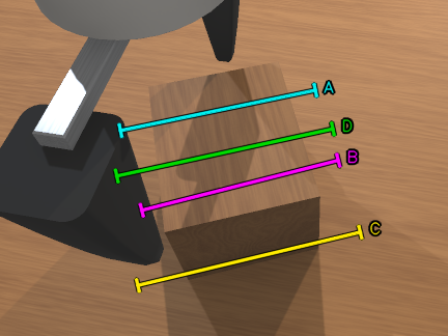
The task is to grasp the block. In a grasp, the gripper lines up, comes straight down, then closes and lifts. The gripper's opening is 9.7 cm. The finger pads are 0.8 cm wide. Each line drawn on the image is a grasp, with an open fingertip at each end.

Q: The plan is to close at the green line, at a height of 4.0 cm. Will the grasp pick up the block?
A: Yes.
